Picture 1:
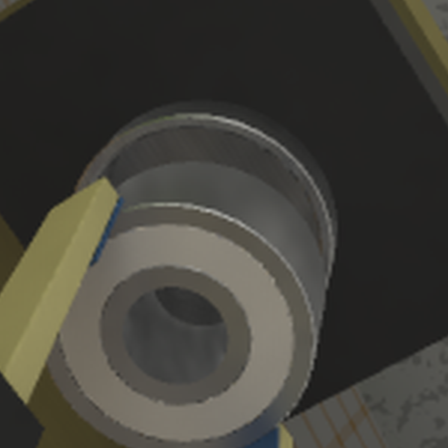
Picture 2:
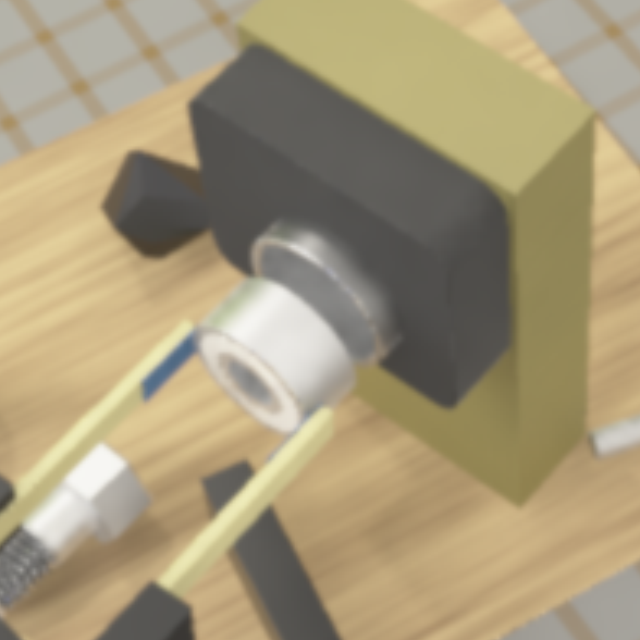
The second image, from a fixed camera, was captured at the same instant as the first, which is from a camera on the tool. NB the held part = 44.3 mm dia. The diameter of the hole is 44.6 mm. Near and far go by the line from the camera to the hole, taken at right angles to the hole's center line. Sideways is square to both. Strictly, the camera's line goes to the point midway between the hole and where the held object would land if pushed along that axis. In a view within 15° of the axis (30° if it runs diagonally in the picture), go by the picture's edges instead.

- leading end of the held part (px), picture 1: [199, 281]
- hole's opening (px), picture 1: [198, 244]
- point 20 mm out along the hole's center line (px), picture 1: [175, 290]
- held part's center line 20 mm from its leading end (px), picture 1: [175, 334]
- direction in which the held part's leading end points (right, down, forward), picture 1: [0.09, -0.25, 0.96]
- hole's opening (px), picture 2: [315, 304]
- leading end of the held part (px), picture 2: [297, 334]
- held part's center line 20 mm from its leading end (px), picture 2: [251, 381]
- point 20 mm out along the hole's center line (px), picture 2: [270, 350]
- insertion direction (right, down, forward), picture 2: [0.63, -0.64, 0.44]
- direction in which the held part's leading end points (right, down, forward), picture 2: [0.63, -0.64, 0.44]
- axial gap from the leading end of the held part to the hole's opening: 12 mm
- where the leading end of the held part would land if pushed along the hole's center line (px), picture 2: [323, 308]
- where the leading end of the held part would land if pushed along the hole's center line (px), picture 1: [211, 255]

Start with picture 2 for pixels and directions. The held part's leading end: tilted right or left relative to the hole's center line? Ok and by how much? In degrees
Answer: 0 degrees

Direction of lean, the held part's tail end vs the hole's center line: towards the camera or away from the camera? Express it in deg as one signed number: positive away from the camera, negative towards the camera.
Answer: 0

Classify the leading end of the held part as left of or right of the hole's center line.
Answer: right

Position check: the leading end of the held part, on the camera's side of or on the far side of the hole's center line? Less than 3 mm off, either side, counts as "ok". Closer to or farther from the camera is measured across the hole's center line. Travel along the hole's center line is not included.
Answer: ok

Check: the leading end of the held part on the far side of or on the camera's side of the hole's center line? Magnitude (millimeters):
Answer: camera's side, 2 mm
